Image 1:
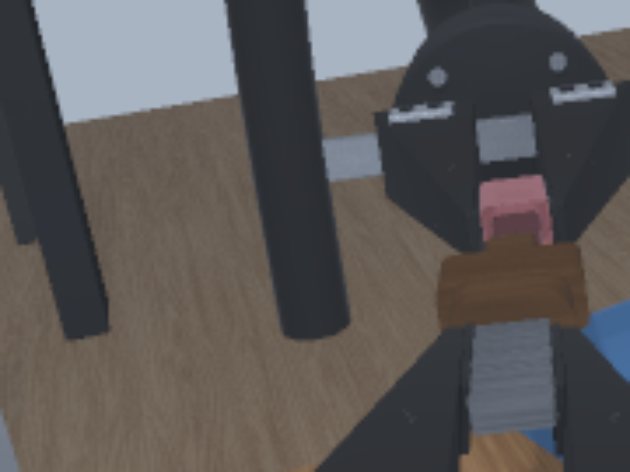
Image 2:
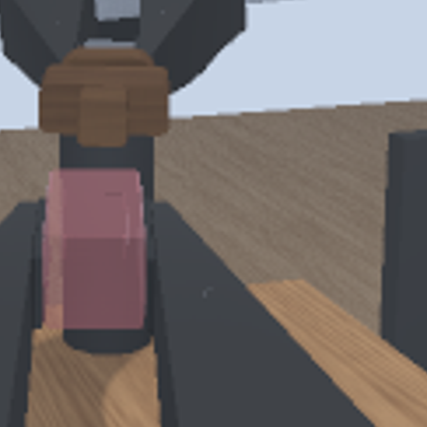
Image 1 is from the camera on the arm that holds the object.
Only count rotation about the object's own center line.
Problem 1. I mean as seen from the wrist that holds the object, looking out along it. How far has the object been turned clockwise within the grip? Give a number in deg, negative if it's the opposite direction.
-7

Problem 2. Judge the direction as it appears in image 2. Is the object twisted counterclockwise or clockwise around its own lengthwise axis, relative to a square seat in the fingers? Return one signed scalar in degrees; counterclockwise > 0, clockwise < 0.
-7
